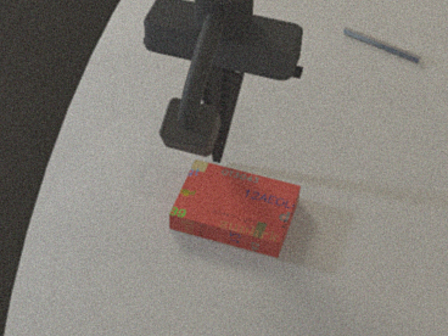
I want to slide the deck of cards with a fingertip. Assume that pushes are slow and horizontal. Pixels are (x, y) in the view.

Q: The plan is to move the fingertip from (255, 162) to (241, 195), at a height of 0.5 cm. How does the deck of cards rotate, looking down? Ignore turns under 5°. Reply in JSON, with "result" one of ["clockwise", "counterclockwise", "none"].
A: {"result": "none"}
